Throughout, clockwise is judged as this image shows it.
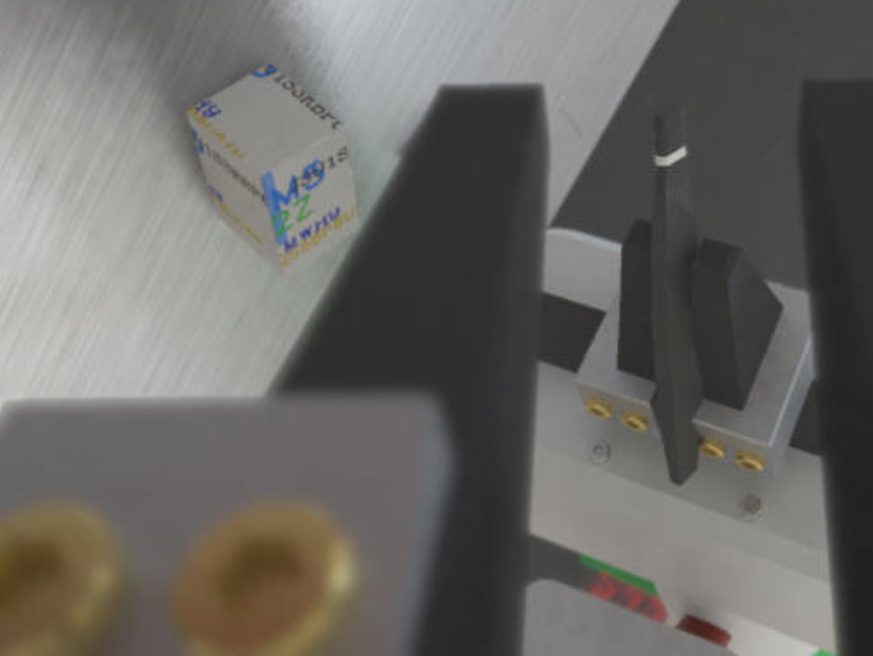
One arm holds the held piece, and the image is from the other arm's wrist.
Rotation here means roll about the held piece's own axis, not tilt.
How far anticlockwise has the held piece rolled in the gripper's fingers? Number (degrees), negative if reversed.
-14.0
